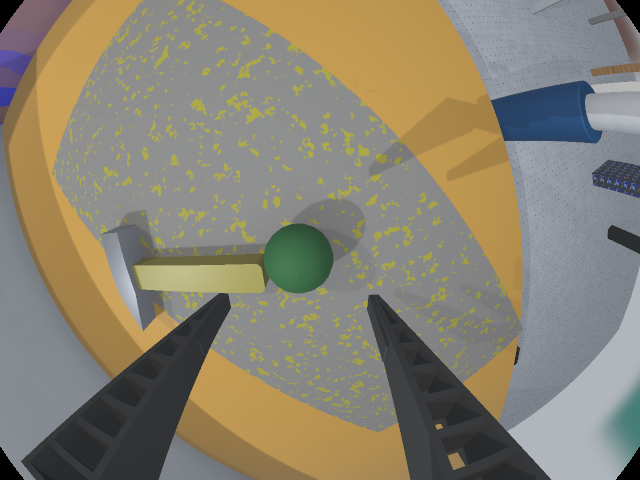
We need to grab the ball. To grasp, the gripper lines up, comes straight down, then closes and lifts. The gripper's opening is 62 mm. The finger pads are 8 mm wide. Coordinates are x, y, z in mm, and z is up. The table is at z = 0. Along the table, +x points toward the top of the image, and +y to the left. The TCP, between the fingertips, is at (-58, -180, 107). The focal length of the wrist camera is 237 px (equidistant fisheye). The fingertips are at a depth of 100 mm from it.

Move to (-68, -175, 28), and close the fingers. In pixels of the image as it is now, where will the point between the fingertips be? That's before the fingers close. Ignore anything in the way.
(299, 255)

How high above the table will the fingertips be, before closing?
28 mm

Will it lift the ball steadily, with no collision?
Yes.

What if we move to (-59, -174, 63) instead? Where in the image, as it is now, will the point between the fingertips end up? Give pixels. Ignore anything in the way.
(293, 263)

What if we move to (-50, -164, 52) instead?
(279, 243)

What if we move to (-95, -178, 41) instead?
(303, 294)

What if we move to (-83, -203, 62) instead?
(339, 296)

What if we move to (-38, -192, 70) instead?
(323, 233)

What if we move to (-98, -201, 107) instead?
(341, 363)

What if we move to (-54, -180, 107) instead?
(296, 293)

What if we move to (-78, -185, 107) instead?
(309, 337)
